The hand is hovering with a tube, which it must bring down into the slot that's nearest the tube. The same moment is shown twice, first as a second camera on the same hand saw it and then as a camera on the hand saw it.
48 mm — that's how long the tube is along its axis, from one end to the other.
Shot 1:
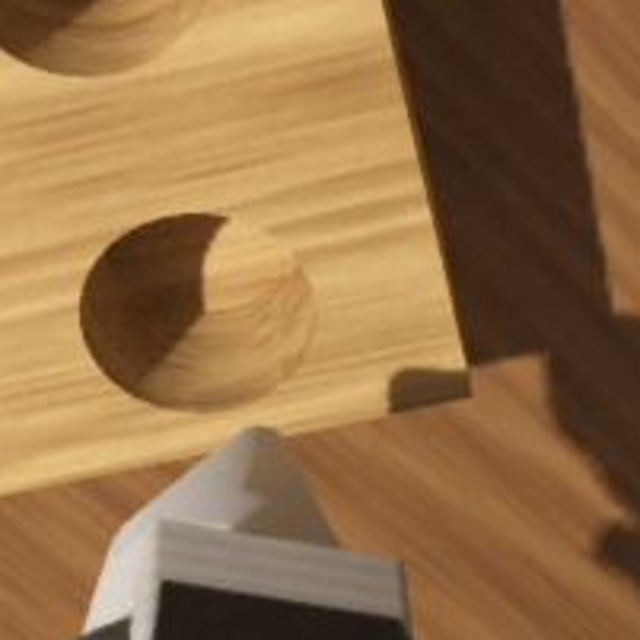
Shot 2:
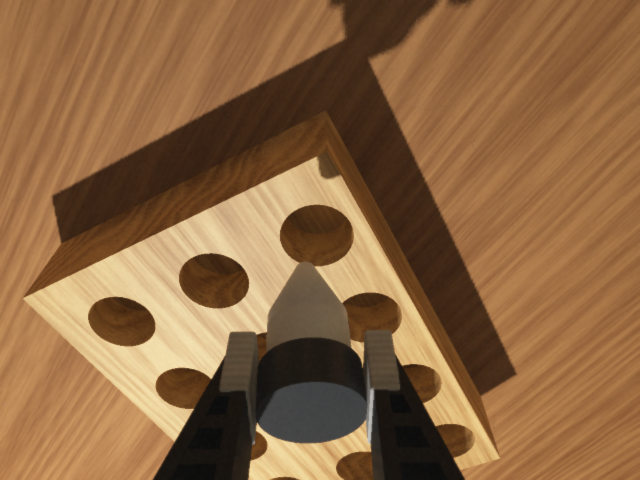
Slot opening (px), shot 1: (197, 317)
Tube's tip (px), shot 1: (260, 448)
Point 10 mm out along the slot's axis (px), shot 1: (195, 370)
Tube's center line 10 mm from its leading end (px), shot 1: (245, 517)
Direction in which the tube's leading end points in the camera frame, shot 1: [0.14, -0.55, 0.82]
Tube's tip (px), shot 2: (305, 268)
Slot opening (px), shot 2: (316, 236)
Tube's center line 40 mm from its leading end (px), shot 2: (310, 383)
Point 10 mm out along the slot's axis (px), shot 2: (316, 253)
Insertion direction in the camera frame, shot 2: [0.00, -0.54, 0.84]
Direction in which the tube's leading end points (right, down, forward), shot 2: [-0.05, -0.65, 0.76]
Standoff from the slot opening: 0.026 m
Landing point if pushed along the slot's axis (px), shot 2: (306, 222)
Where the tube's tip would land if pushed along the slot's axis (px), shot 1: (258, 301)
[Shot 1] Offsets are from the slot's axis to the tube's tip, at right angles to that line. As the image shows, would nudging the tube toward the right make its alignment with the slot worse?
Yes
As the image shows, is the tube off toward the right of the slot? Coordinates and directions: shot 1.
Yes
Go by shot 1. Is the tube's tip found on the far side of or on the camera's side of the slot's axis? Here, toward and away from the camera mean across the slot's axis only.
Camera's side
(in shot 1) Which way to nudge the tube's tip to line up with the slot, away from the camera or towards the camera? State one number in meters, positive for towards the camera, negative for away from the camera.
-0.002
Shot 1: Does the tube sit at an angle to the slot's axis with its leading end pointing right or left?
Right
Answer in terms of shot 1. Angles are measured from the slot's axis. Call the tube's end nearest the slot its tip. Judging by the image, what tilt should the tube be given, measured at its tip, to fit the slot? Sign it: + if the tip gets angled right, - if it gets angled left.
-8°
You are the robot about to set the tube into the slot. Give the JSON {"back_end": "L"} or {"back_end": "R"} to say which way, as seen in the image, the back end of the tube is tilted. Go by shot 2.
{"back_end": "R"}
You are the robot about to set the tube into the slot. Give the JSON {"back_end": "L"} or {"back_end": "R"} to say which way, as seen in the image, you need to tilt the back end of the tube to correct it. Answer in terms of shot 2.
{"back_end": "L"}
